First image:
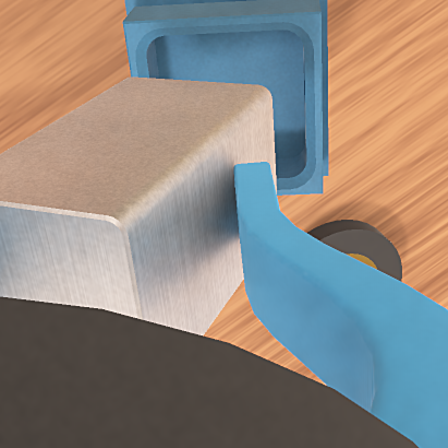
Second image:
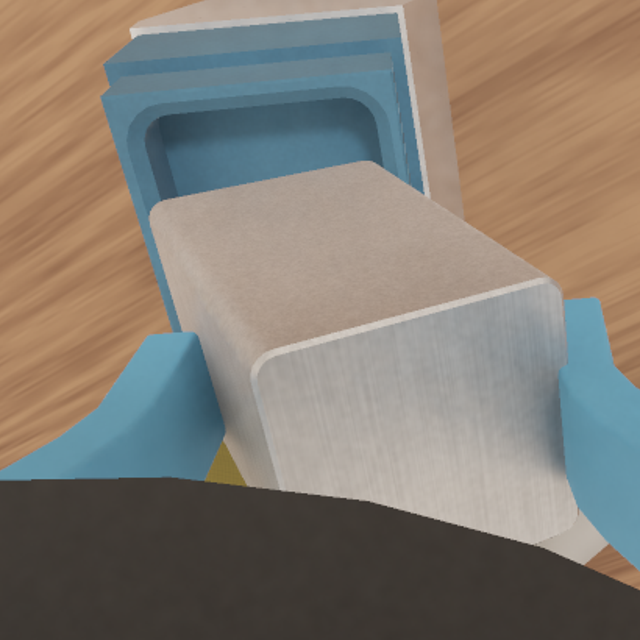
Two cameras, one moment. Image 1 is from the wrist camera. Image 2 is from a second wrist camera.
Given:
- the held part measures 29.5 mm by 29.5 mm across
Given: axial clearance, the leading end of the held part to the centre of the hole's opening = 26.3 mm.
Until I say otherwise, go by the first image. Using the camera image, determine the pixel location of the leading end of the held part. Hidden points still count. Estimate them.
(202, 158)

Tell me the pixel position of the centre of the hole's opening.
(229, 113)

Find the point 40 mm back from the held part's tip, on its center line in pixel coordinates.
(85, 266)

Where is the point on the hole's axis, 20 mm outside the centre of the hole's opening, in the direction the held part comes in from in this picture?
(222, 149)

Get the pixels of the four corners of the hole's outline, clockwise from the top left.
(142, 39), (303, 31), (307, 180), (163, 186)

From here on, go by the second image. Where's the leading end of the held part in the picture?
(292, 289)

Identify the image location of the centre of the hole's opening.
(280, 221)

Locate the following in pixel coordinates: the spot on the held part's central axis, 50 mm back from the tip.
(438, 455)

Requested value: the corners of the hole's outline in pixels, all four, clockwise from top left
(133, 120), (371, 97), (406, 308), (196, 334)

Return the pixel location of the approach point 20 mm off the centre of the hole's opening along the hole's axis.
(269, 268)

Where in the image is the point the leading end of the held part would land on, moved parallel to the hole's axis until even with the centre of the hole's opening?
(303, 225)

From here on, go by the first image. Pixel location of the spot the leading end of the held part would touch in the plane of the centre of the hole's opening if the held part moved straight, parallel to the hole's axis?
(213, 110)

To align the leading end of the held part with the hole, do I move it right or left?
Right

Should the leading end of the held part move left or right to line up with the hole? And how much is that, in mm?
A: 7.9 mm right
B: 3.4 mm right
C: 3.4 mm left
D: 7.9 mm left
B

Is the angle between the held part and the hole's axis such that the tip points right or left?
Right

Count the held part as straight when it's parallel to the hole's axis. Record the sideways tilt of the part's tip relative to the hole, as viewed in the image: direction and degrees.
Right, 18.5°

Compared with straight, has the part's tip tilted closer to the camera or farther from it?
Closer to the camera.

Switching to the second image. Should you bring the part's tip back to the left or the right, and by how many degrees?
The right, 17.8°
